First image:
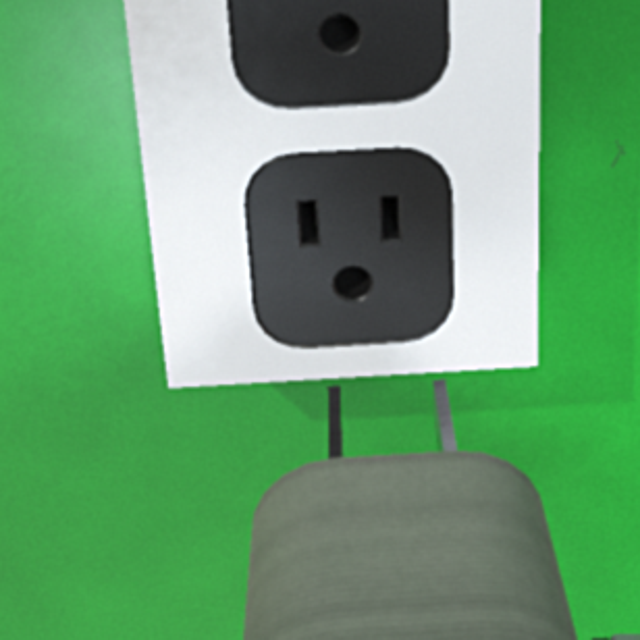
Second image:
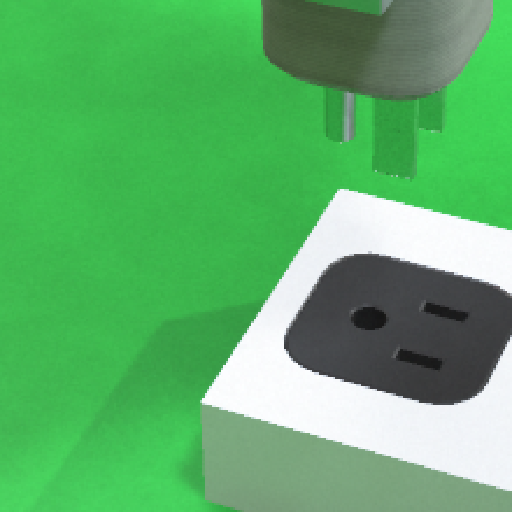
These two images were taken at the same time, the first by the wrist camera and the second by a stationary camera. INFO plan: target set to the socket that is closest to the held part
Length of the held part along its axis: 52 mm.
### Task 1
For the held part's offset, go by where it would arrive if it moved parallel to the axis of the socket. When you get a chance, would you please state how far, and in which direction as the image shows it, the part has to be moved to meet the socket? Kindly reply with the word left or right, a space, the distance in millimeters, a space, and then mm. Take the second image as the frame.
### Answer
right 5.3 mm
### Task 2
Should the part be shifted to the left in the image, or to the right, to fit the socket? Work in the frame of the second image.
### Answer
It should be shifted to the right.
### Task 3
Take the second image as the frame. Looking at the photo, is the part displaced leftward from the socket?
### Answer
Yes
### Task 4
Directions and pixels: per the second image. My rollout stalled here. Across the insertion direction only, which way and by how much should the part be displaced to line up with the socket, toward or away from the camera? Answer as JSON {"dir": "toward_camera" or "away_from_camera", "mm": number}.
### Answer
{"dir": "away_from_camera", "mm": 1.8}
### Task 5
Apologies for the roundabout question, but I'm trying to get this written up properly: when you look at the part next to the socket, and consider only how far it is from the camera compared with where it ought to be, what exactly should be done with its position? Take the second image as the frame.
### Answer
Move it farther from the camera
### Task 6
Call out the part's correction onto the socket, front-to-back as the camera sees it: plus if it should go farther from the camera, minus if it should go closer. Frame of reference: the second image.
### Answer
+1.8 mm
